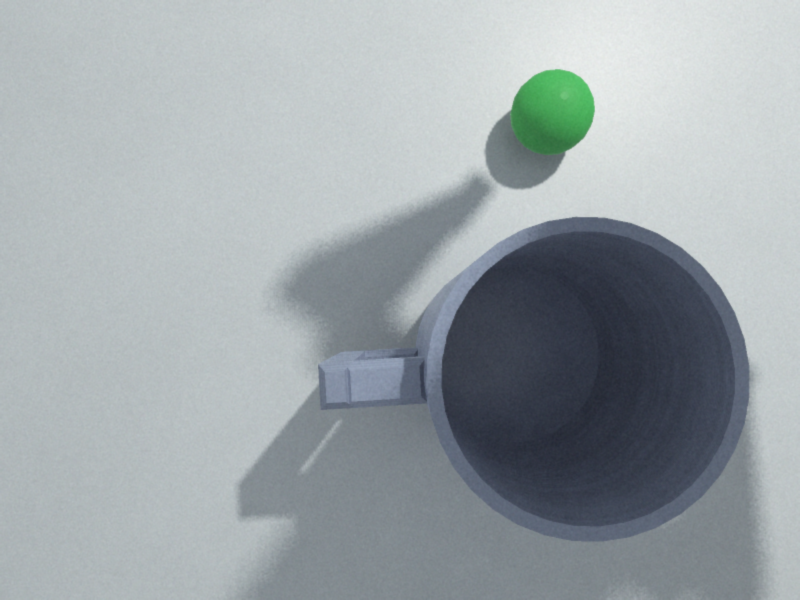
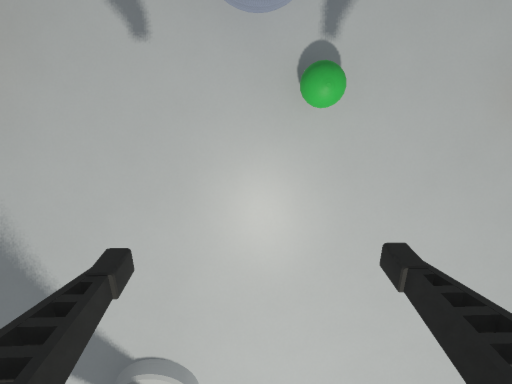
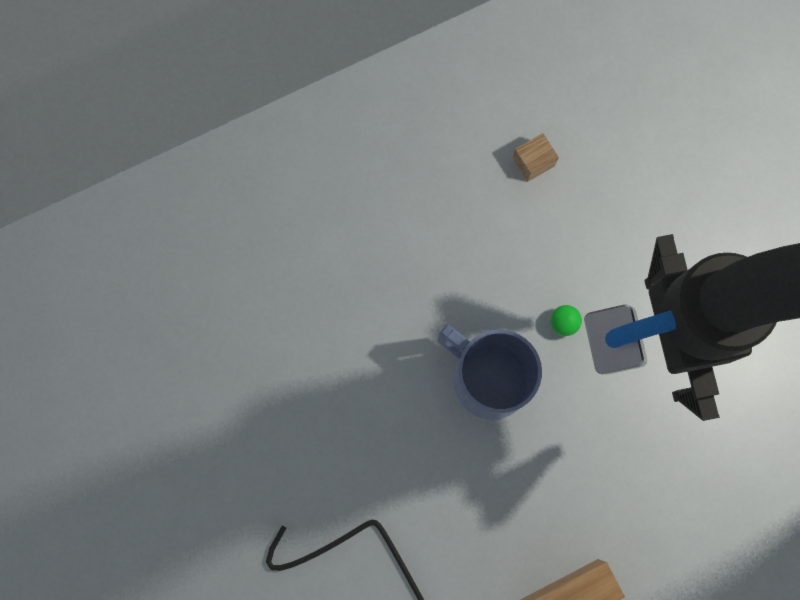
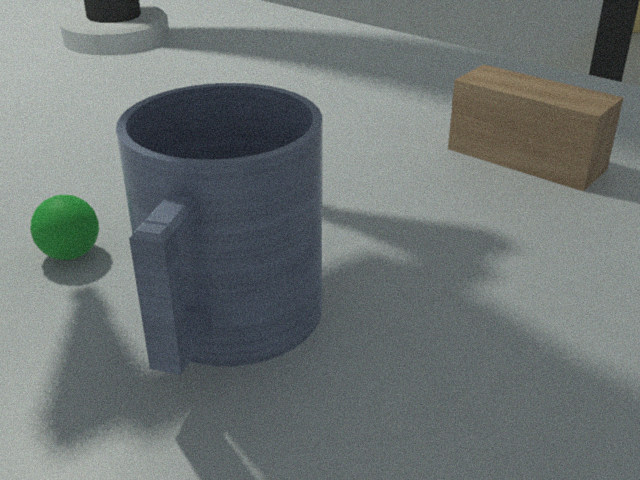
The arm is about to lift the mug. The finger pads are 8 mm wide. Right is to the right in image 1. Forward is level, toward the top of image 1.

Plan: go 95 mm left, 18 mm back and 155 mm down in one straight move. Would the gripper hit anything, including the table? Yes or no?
Yes
